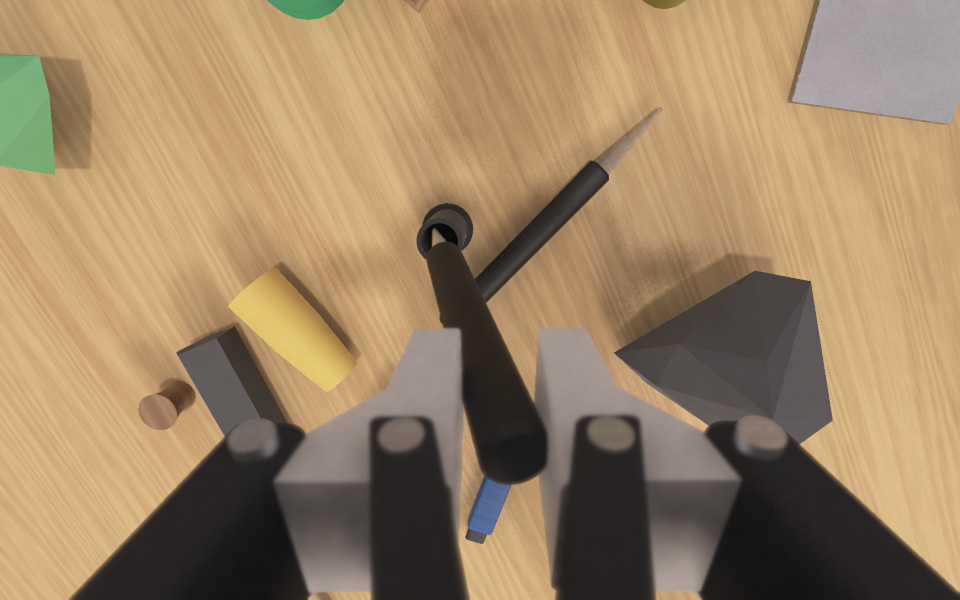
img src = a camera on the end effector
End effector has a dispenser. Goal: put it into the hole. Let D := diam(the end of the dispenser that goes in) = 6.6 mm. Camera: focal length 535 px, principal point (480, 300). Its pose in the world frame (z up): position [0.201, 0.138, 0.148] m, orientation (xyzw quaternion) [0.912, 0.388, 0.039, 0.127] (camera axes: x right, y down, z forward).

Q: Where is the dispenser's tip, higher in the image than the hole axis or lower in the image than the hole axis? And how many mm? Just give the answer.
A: Higher, 4.2 mm

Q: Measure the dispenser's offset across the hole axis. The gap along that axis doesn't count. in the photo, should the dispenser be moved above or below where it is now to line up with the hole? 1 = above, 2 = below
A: 2

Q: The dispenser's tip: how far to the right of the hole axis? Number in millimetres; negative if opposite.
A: -0.9

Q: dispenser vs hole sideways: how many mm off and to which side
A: 0.9 mm, left

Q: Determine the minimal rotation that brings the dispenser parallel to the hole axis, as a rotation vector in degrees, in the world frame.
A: [3, -13, 0]

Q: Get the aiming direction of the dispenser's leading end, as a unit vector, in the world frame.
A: [-0.23, -0.06, -0.97]

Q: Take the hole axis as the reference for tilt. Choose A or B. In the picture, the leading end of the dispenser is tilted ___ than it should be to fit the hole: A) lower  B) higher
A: B

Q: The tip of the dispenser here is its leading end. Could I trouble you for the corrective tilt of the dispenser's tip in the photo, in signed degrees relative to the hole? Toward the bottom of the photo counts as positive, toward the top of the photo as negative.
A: +7°

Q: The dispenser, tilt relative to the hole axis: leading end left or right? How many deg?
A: Left, 11°

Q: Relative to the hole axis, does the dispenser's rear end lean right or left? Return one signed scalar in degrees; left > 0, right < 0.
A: -11

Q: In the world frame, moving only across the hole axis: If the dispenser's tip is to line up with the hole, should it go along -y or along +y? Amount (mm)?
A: -y, 2.3 mm

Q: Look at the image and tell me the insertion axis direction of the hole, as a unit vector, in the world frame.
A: [0.00, 0.00, -1.00]
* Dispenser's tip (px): (434, 230)
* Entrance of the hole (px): (439, 241)
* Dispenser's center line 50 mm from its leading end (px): (456, 291)
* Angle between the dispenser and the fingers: 14°
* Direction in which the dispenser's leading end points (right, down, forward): [-0.17, -0.38, 0.91]

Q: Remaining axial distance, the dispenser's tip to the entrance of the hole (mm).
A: Hard to tell from nearly end-on: roughly 0 to 9 mm. A side view would settle it.
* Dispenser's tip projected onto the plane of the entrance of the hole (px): (436, 228)
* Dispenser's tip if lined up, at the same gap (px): (437, 244)
